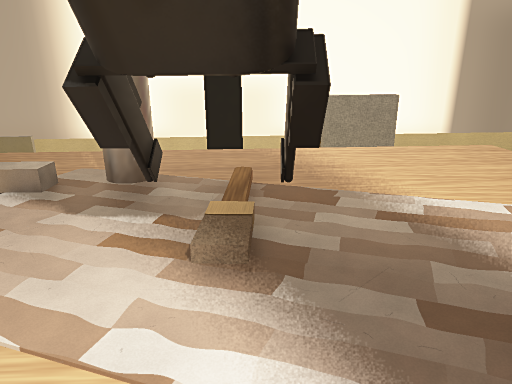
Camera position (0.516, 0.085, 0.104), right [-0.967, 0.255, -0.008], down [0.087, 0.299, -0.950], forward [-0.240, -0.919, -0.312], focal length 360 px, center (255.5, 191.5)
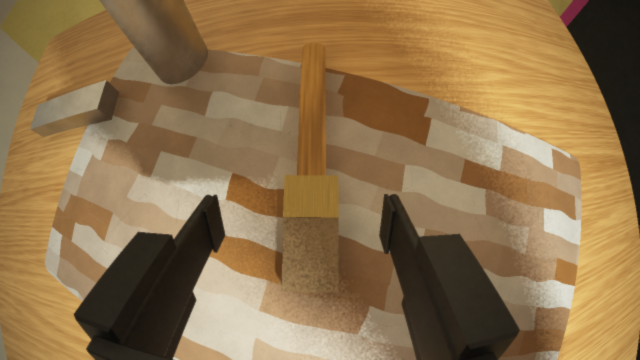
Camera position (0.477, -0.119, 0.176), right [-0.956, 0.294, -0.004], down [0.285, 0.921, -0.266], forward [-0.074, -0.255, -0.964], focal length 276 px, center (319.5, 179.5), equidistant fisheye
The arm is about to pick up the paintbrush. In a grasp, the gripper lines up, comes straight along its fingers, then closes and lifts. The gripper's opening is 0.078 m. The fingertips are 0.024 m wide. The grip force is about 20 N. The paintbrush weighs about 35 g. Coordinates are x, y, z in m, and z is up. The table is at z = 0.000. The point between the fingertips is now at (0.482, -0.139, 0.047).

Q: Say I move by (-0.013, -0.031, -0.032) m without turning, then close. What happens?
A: It's held firmly, and lifts cleanly.

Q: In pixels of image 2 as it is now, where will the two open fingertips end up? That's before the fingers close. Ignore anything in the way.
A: (248, 170) and (372, 169)

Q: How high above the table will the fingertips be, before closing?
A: 0.015 m

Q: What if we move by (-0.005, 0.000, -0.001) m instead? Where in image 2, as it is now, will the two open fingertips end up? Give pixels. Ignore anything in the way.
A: (231, 212) and (390, 212)

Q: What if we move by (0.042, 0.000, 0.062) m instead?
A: (65, 217) and (274, 231)

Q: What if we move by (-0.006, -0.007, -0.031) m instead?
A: (246, 209) and (376, 209)

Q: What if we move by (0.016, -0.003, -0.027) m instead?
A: (211, 225) and (343, 226)

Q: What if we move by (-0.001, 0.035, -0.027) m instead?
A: (254, 278) and (391, 278)

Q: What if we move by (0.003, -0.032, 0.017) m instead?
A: (193, 146) and (359, 143)
